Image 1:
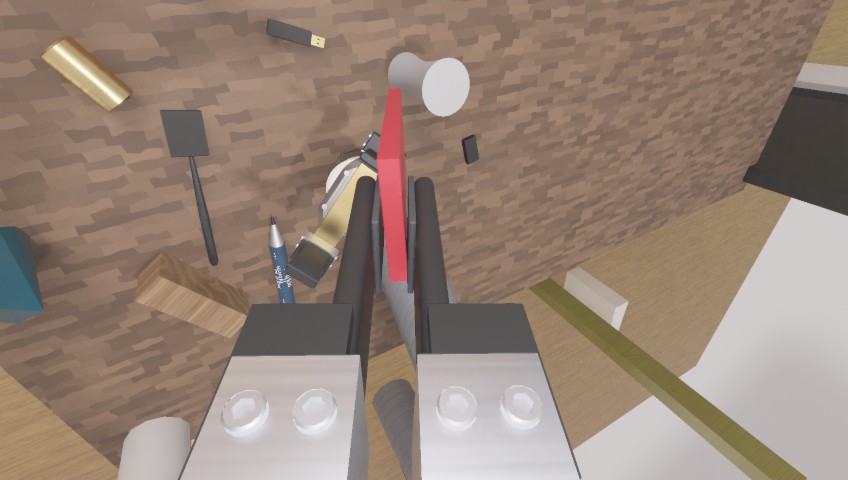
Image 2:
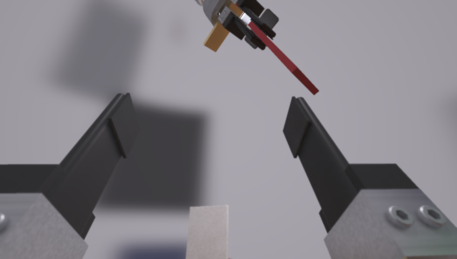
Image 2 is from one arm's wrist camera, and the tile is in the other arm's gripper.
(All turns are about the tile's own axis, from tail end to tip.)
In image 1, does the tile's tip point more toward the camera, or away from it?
away
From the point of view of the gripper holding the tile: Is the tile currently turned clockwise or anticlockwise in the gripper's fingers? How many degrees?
4° anticlockwise
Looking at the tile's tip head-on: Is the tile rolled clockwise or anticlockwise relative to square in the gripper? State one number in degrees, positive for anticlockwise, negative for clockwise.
-4
